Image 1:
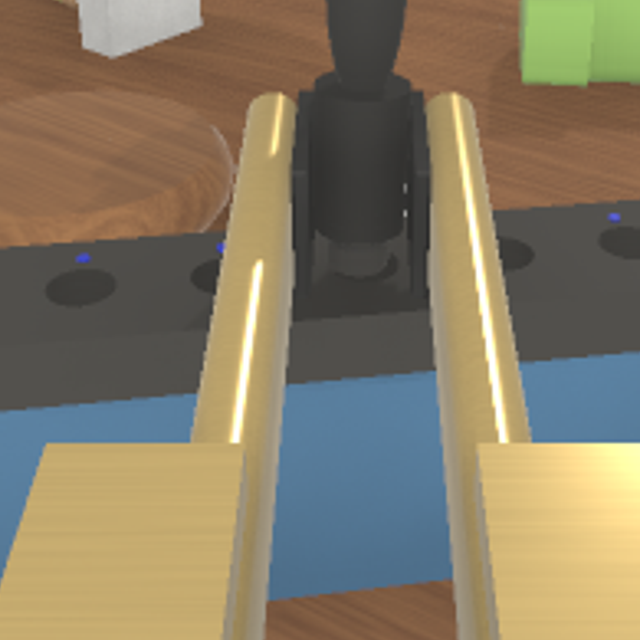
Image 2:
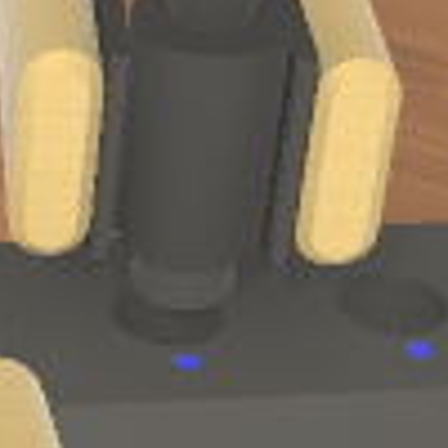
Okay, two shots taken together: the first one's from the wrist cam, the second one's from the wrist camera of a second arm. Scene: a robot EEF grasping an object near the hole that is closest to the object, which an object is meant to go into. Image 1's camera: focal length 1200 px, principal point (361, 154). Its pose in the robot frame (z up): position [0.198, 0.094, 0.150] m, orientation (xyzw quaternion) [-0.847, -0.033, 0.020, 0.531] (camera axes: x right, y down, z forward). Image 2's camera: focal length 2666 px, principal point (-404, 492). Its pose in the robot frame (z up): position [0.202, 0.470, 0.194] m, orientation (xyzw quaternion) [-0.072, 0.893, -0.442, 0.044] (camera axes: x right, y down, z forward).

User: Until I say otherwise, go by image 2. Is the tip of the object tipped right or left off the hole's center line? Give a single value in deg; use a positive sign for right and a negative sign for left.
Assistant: 1
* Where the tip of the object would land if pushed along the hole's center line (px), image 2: (178, 299)
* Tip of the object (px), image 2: (181, 282)
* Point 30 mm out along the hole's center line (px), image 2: (207, 28)
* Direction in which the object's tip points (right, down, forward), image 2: [0.05, 0.77, 0.64]
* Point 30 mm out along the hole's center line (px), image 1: (365, 85)
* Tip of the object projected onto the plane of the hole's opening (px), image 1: (357, 273)

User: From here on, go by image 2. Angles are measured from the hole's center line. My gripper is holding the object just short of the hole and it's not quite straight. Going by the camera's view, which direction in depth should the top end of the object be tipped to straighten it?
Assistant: Away from the camera

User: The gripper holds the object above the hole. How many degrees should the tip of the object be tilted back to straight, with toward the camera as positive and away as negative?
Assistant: +3°
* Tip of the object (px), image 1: (357, 262)
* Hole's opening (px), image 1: (365, 264)

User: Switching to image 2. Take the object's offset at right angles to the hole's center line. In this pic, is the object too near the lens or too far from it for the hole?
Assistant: Too far

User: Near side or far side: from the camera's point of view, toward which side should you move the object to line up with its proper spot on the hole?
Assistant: Near side
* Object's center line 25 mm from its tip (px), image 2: (206, 52)
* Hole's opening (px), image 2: (168, 314)

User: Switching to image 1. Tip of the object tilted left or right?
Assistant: Left
